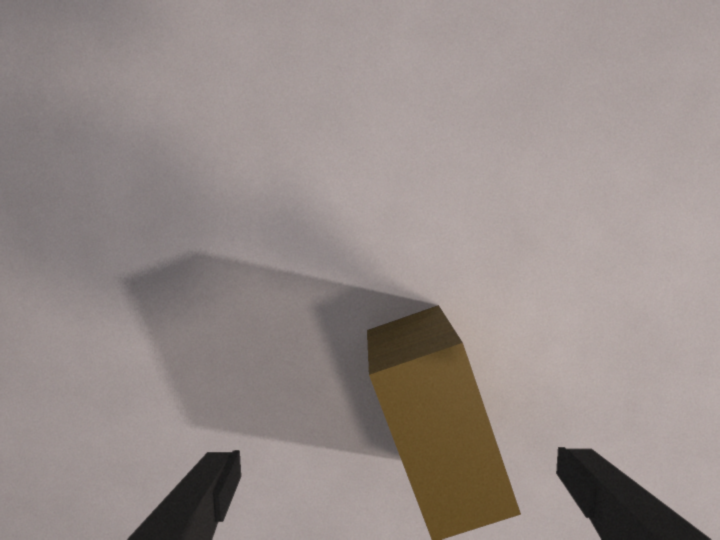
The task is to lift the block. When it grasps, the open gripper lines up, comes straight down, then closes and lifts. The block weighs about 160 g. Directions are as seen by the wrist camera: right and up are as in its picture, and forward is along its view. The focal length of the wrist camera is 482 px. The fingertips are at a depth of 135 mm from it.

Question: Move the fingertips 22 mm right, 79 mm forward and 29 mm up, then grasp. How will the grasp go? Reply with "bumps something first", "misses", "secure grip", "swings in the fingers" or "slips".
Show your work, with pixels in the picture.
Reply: Open fingertips: (333, 326) and (532, 324)
Their height above the table: 30 mm
Way in: clear.
The fingers overlap it by 28 mm from their tips.
They meet a corner or a slope.
That's too steep for friction to hold.
Answer: slips

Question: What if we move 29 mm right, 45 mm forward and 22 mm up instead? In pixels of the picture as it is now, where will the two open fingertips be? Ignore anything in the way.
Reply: (347, 355) and (584, 353)

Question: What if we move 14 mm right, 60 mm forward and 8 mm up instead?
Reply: (311, 383) and (530, 381)
